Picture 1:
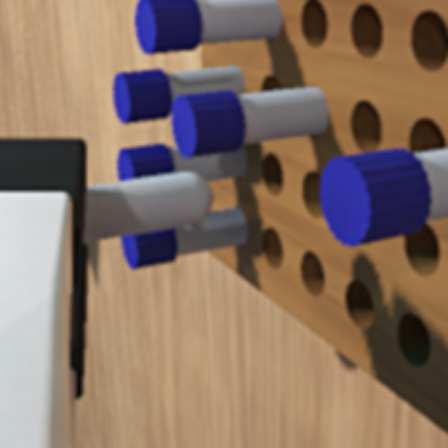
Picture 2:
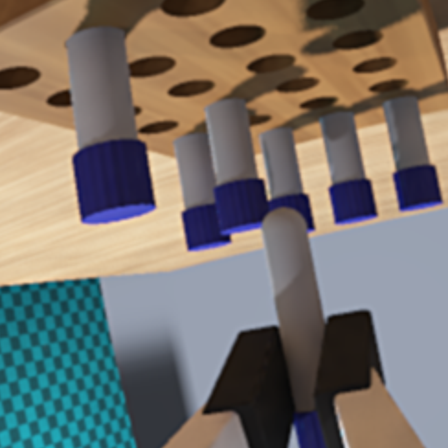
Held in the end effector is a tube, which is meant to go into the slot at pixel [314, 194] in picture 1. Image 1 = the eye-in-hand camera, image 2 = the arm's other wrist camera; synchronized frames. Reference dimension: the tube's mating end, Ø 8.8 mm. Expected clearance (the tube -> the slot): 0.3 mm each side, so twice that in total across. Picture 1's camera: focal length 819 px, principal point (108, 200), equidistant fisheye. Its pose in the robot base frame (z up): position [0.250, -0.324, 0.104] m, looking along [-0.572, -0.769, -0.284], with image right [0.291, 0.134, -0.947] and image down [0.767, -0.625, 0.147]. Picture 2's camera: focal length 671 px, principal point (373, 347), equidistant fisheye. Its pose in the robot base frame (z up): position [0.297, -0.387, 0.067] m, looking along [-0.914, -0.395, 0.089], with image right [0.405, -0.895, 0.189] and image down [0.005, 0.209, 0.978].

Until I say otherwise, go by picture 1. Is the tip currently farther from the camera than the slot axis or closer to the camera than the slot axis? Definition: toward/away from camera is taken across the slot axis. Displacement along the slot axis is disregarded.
closer

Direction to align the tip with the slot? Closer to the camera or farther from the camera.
farther

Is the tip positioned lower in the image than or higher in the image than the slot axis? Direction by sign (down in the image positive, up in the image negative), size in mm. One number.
-3.0

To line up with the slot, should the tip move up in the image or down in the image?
down

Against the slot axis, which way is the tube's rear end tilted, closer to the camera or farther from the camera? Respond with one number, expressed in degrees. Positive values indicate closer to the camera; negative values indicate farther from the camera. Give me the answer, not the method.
0
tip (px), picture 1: (210, 194)
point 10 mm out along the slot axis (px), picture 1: (268, 202)
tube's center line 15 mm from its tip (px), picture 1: (126, 208)
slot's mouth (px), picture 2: (297, 85)
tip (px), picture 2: (279, 208)
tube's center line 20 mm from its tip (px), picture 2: (299, 311)
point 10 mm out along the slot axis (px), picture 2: (306, 130)
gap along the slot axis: 25.6 mm
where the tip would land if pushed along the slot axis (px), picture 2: (257, 83)
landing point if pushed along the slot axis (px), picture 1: (337, 174)

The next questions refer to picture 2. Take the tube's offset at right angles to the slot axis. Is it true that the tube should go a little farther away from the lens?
Yes

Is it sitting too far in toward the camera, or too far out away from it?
Too far in toward the camera
